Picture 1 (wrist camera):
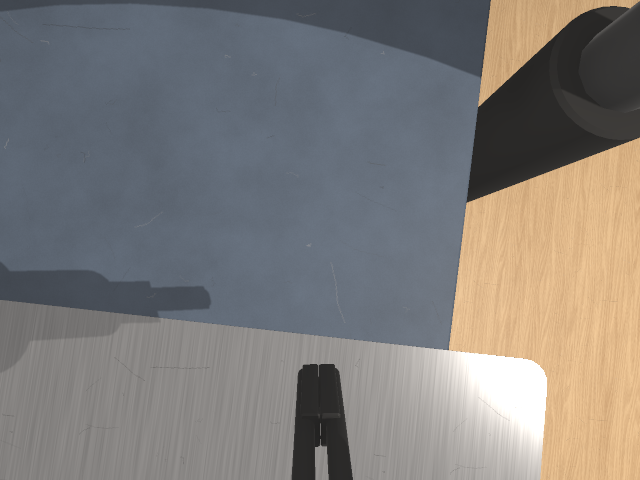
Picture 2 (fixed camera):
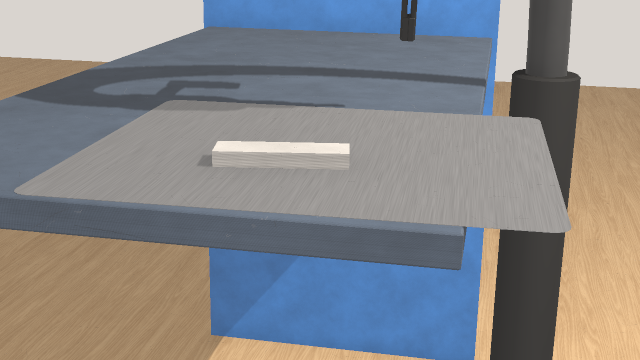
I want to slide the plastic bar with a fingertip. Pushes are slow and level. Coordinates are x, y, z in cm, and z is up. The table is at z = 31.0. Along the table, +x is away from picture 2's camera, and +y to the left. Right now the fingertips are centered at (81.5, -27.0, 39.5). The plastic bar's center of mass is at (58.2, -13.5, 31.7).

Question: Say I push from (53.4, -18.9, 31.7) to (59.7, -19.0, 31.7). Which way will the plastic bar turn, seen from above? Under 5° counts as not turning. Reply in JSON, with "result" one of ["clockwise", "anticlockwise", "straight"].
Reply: {"result": "anticlockwise"}
